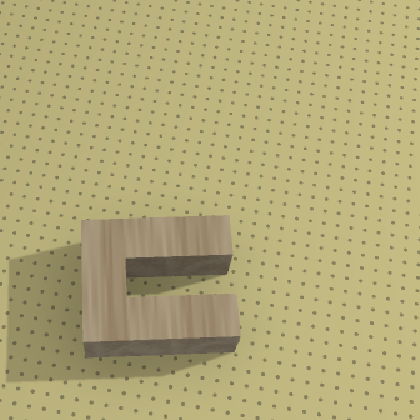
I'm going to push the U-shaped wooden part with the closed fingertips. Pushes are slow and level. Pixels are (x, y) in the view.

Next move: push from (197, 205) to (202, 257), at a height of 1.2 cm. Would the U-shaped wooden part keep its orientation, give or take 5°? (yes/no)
no
